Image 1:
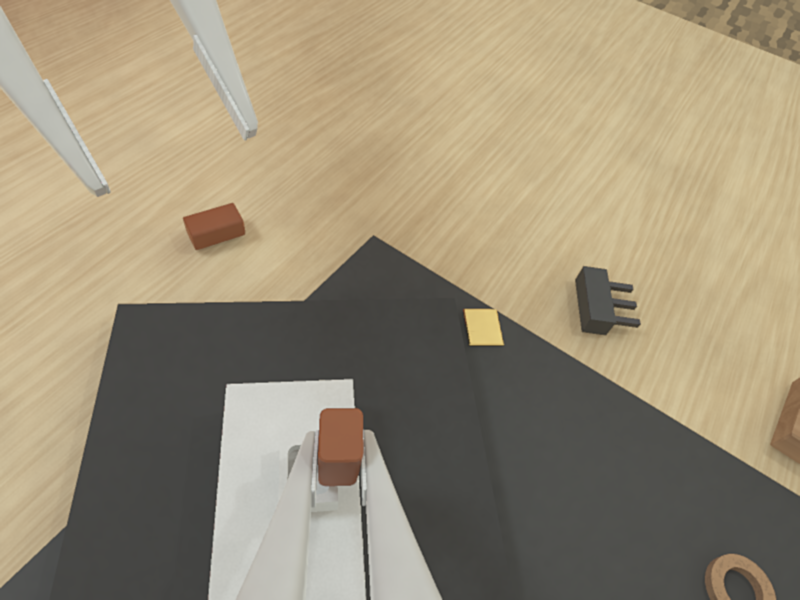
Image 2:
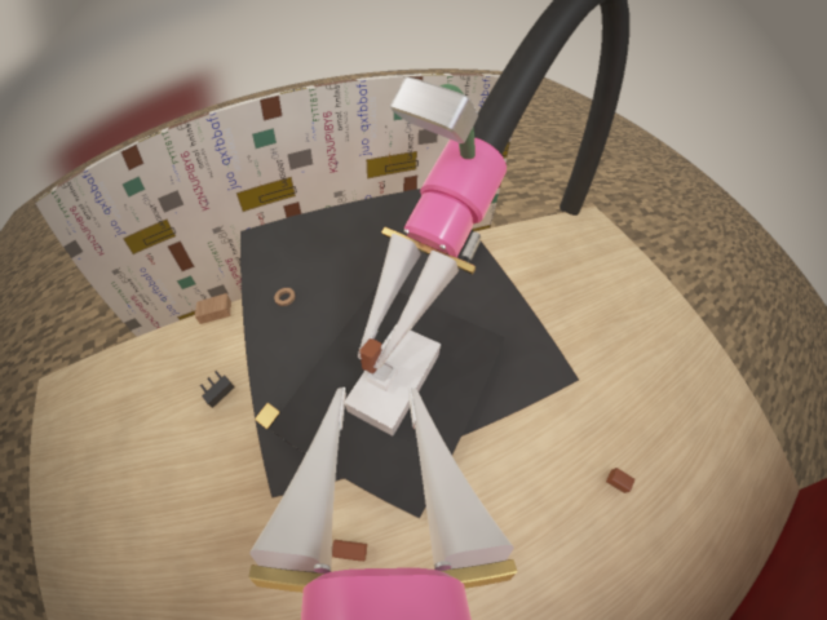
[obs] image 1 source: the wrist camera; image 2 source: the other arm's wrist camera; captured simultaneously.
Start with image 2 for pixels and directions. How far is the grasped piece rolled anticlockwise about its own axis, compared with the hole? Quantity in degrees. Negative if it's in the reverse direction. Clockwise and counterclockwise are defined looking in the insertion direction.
-3
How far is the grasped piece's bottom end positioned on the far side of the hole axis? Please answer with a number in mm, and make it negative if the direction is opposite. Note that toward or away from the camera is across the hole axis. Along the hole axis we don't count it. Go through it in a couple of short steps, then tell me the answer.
Image 2: tip at (372, 364), hole at (382, 371)
Image 1: tip at (337, 461), hole at (308, 468)
Let g be the gap along the axis, d the offset away from image 2's camera, and s the offset to the right in image 2
s ≈ -8.5 mm
In image 2 it looks 6.8 mm out along the axis: 0.45 g + 0.89 d + 0.03 s = 6.8
In image 1 it looks 1.4 mm out along the axis: 0.32 g - 0.79 d - 0.53 s = 1.4
Solving: g = 4.4 mm, d = 5.7 mm
Answer: 5.7
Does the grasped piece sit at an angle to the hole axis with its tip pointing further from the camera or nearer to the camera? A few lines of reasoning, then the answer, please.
If it were straight, the grasped piece would be seen about 28° from end-on
It's seen about 31° from end-on
Its rear end leans 31 - 28 = 3° further from the camera, so its tip points nearer to the camera
Answer: Nearer
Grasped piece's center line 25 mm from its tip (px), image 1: (340, 437)
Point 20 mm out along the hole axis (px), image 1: (307, 448)
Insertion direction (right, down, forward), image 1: [-0.12, 0.58, 0.81]
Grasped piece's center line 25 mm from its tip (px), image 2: (371, 349)
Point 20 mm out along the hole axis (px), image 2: (381, 361)
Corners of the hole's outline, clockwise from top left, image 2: (380, 360), (394, 367), (384, 382), (370, 375)
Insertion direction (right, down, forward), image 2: [-0.04, 0.60, 0.80]
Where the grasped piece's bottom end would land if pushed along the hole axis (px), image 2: (372, 367)
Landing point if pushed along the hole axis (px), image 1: (337, 465)
